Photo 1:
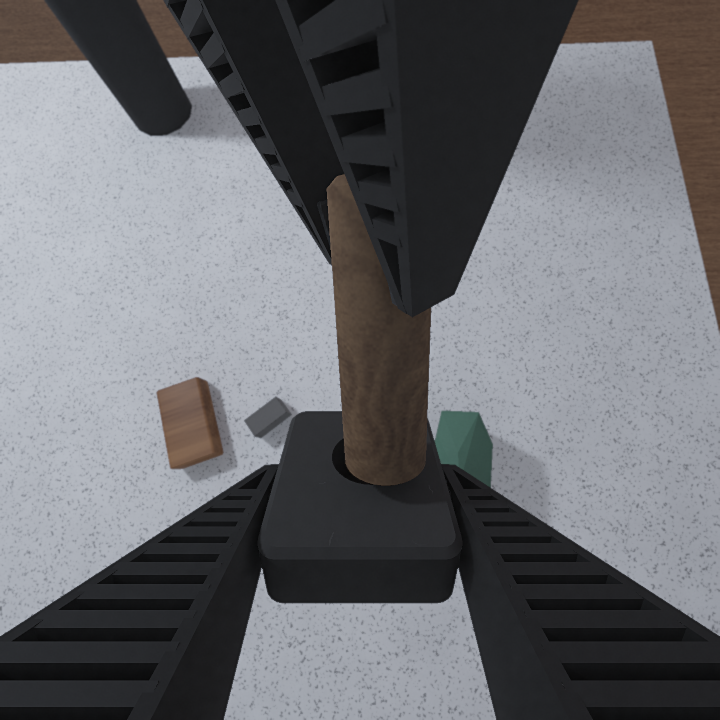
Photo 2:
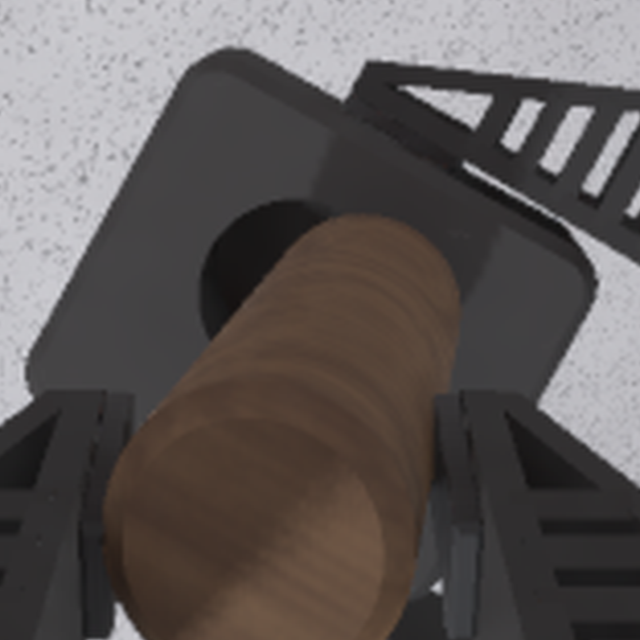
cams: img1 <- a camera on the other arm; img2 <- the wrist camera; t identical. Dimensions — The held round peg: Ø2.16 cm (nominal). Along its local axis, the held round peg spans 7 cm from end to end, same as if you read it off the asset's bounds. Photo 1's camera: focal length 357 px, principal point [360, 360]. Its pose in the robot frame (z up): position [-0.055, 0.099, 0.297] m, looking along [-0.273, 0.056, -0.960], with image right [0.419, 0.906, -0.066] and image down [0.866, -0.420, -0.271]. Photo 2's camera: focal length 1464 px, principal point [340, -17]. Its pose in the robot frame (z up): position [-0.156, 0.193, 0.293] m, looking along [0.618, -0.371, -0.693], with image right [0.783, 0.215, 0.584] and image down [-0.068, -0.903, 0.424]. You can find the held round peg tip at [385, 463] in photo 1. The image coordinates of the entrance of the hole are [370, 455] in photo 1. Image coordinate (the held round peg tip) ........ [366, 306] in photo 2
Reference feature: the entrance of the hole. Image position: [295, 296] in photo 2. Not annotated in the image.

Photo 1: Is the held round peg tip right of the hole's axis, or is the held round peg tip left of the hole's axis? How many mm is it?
4.3 mm right
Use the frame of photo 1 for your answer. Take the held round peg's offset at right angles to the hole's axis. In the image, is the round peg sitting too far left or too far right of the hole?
Right
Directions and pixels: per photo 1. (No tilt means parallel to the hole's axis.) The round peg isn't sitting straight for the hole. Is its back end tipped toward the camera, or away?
Away
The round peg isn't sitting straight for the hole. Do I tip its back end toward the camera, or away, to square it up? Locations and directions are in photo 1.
Toward
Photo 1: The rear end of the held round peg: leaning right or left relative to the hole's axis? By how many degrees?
2.6° left
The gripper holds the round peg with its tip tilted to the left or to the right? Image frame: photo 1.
The tip is tilted to the right.
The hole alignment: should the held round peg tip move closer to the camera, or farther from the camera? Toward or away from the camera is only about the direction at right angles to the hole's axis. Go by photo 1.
farther
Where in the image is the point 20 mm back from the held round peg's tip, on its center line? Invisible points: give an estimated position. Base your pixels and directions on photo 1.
[384, 398]
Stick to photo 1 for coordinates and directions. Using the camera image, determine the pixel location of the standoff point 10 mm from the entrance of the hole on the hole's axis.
[370, 428]
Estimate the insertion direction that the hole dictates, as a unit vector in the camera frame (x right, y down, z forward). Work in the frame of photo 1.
[0.00, 0.89, 0.46]
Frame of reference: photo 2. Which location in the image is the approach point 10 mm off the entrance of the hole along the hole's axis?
[289, 317]
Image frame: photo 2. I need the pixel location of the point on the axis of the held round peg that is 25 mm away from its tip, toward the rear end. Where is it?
[338, 366]
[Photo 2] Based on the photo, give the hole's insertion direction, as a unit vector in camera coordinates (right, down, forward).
[0.03, -0.02, 1.00]
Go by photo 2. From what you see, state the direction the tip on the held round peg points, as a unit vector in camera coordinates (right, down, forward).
[0.13, -0.01, 0.99]
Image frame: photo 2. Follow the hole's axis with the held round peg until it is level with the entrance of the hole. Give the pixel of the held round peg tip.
[366, 298]
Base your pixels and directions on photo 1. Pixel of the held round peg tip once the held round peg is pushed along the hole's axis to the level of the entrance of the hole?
[384, 473]
